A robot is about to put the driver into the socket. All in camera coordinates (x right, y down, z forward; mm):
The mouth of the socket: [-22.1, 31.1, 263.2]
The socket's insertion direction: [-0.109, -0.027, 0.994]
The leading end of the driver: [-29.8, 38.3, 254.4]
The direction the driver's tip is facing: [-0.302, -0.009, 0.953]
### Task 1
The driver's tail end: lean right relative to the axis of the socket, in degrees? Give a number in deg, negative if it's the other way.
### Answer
11.3
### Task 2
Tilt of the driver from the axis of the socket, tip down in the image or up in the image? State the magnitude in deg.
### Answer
1.0° down
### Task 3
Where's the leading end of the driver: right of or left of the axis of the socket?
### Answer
Left
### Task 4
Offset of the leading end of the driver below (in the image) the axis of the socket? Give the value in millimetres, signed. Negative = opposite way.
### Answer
7.0
